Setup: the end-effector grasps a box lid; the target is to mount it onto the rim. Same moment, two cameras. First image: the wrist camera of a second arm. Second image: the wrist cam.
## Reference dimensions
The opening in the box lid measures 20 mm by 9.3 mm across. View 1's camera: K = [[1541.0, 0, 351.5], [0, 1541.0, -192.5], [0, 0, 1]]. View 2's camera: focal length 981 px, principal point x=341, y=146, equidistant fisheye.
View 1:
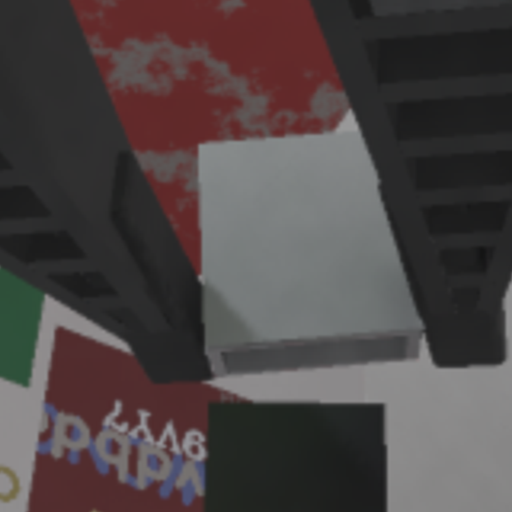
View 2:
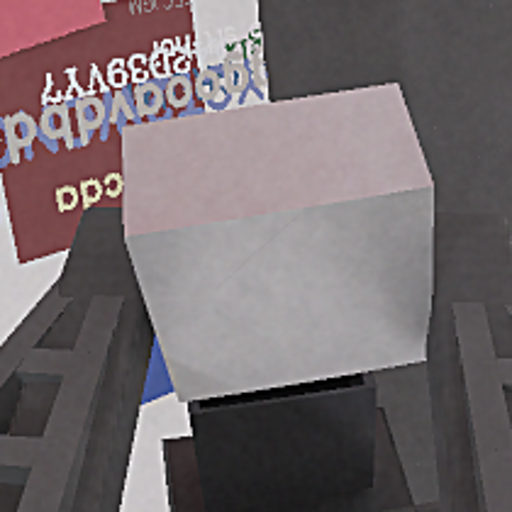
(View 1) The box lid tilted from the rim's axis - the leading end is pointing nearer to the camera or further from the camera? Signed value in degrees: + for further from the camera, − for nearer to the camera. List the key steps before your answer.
Leading end at x=315, y=355
20 mm back along its center line: x=302, y=178
If it were straight, that would be at x=317, y=186
The difference has a component of 10.3 px nearer to the camera
At about 4.06 px/mm, that's 10.3 / 4.06 = 2.5 mm
Its tail end leans asin(2.5 / 20) = 7° that way, so its leading end points further from the camera
Answer: 7
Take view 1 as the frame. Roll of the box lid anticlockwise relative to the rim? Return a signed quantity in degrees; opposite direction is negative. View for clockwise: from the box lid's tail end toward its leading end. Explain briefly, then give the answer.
Across its leading end, its midline runs from x=209, y=364 to x=421, y=345
Matched to the rim, that would run from x=209, y=363 to x=421, y=346
So it's rolled about 2° clockwise
Answer: -2
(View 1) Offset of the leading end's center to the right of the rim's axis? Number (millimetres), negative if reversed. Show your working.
Leading end at x=315, y=355, rim at x=297, y=415
Gap along the axis ≈ 6.3 mm
Pushed straight on, it lands at x=315, y=413
Its miss has a component of 18.1 px to the right
Scale that way ≈ 9.41 px/mm
Offset = 18.1 / 9.41 = 1.9 mm
Answer: 1.9
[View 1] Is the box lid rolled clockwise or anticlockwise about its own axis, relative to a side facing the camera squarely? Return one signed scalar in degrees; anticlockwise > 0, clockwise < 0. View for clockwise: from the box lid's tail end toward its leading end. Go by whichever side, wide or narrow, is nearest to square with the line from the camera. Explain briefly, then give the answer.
Across its leading end, its midline runs from x=209, y=364 to x=421, y=345
Square to the camera, that would run from x=209, y=364 to x=421, y=345
So it's rolled about 0°
Answer: 0
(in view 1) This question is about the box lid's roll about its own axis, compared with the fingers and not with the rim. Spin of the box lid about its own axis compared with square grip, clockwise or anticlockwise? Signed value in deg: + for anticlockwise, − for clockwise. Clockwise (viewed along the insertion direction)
10
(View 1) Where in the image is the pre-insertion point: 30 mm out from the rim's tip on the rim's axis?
x=301, y=160
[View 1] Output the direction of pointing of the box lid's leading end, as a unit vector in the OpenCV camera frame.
[0.09, 0.83, -0.55]
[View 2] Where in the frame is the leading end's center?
x=295, y=330
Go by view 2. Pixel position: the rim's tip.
x=277, y=372
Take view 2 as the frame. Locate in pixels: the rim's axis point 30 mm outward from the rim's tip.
x=262, y=116
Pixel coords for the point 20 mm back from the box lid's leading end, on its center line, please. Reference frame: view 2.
x=272, y=179
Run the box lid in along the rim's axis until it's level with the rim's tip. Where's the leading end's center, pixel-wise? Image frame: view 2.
x=297, y=374
